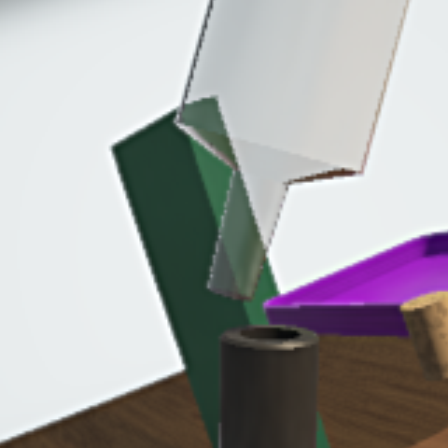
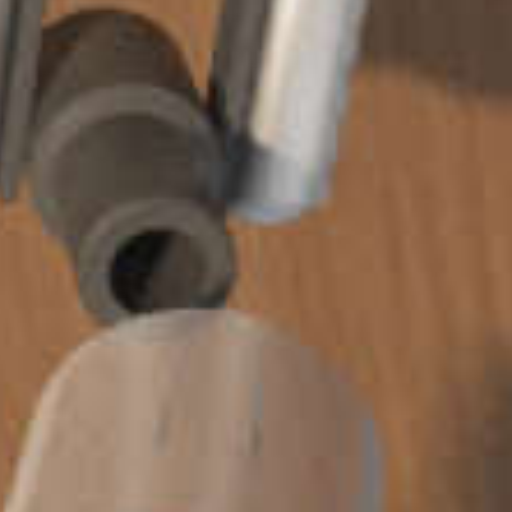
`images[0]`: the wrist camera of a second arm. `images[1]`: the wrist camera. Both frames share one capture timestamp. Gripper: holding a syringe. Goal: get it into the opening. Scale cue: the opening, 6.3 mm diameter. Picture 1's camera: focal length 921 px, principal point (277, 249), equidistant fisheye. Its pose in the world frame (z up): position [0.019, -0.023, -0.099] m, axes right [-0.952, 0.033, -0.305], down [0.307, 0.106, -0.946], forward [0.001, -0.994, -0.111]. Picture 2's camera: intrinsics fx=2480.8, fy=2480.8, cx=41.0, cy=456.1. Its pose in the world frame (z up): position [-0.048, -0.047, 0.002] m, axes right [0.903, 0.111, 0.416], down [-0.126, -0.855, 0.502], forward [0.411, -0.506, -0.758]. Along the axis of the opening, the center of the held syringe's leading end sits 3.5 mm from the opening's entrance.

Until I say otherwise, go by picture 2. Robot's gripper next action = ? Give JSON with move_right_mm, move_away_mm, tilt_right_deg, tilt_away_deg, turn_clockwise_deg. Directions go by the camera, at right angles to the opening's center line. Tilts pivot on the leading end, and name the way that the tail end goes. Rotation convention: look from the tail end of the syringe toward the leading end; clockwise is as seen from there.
{"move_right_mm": -2.6, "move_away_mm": -4.1, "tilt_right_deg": 13, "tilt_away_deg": 5, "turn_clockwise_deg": 0}
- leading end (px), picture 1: (229, 294)
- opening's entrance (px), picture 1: (269, 333)
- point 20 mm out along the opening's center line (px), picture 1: (273, 134)
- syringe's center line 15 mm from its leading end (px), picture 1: (267, 153)
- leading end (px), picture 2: (226, 341)
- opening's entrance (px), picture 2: (157, 273)
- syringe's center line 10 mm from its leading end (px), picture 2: (212, 420)
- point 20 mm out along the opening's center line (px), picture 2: (209, 434)
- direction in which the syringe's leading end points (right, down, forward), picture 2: [0.14, -0.49, 0.86]
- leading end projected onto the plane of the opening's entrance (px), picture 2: (216, 315)
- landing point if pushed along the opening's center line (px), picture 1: (229, 327)

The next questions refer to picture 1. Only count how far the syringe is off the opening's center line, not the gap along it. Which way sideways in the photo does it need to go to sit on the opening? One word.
right

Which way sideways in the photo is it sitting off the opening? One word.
left
